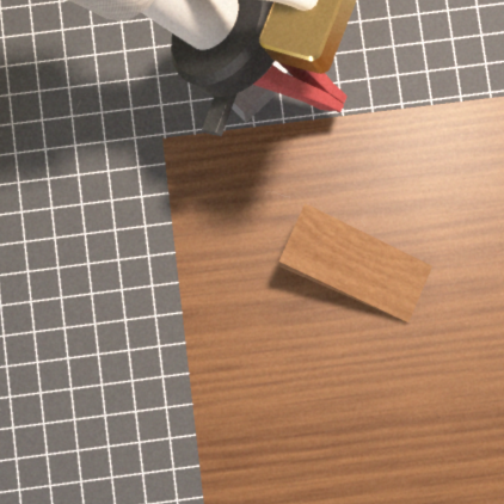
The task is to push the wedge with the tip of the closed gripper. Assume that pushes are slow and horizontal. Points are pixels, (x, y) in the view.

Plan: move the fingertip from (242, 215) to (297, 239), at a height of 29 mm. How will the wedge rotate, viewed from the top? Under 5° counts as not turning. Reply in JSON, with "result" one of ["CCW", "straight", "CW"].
{"result": "straight"}
